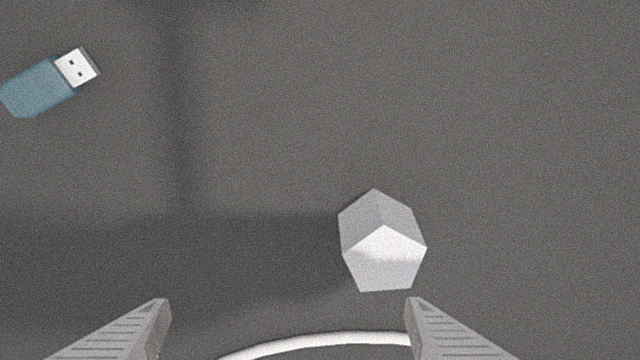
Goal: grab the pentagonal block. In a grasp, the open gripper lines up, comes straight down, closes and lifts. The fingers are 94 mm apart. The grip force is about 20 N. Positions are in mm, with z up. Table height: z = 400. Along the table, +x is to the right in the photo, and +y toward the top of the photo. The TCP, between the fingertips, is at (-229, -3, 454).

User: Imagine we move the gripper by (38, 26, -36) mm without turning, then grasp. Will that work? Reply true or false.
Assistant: false

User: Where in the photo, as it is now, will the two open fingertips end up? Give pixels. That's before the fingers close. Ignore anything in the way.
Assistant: (270, 206) and (477, 205)

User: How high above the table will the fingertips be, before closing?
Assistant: 18 mm
